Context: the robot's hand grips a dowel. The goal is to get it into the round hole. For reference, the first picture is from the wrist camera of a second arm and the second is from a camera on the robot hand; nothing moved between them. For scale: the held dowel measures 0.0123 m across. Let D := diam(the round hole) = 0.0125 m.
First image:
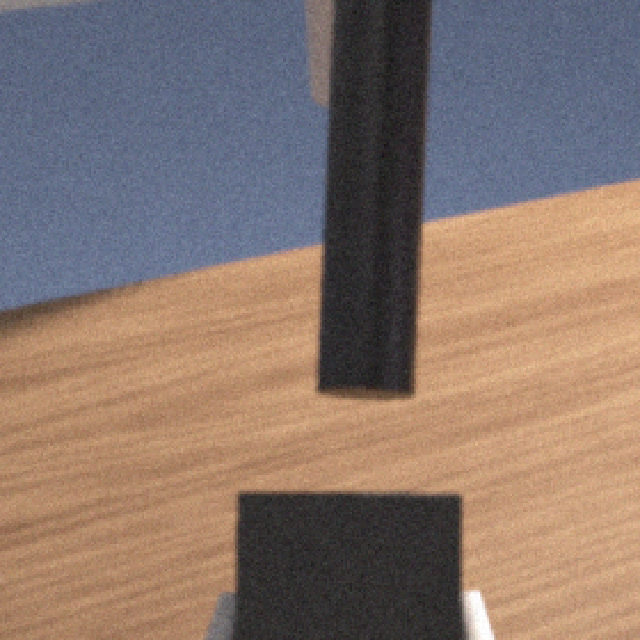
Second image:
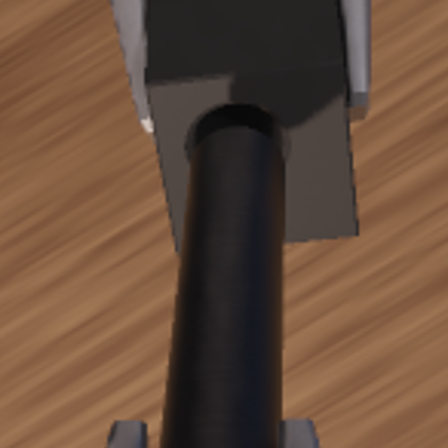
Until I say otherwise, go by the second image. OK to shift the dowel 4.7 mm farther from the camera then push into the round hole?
Not yet. Swing the dowel's back end 2 degrees right and 3 degrees farther from the camera, pivoting on its tip. Then make that move, and push it straight in.
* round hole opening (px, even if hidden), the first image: (368,498)
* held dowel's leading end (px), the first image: (365,394)
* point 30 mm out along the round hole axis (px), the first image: (369,264)
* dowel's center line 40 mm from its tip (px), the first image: (379,68)
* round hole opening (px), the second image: (237,146)
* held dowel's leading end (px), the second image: (237,168)
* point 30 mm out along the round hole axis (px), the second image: (240,281)
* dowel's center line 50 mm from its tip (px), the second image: (222,421)
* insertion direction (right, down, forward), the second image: [0.00, -0.64, 0.77]
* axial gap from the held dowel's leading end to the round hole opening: 12.4 mm
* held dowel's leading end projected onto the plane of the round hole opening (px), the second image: (236,117)
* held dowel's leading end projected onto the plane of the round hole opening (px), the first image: (364,495)

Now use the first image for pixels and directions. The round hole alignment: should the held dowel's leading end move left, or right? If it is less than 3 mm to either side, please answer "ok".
ok
